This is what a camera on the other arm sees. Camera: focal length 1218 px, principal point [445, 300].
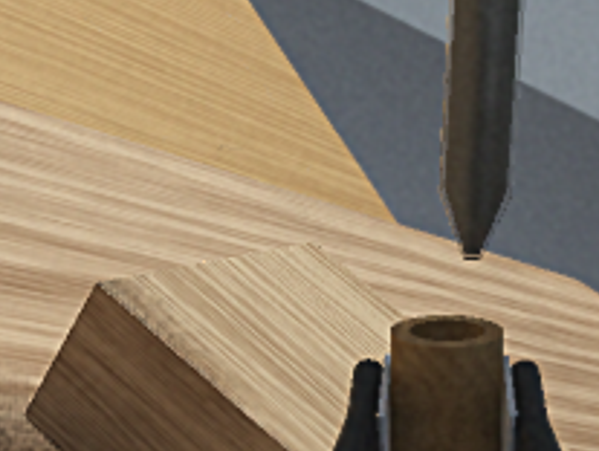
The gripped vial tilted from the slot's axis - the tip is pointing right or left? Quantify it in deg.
3 degrees left

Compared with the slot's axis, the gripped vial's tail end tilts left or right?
Right

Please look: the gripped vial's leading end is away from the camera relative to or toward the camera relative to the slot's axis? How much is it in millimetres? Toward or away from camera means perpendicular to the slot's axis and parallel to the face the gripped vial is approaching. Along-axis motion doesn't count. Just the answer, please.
6.3 mm toward

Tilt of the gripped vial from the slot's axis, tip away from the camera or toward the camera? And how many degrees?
1 degree toward
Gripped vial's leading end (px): [471, 258]
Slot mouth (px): [447, 330]
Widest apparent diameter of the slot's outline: 76 px
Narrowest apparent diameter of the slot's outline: 21 px
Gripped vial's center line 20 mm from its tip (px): [480, 116]
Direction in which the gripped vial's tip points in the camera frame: [-0.05, 0.97, 0.25]
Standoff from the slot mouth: 12.4 mm
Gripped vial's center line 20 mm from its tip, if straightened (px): [473, 116]
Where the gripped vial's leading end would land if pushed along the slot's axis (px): [470, 342]
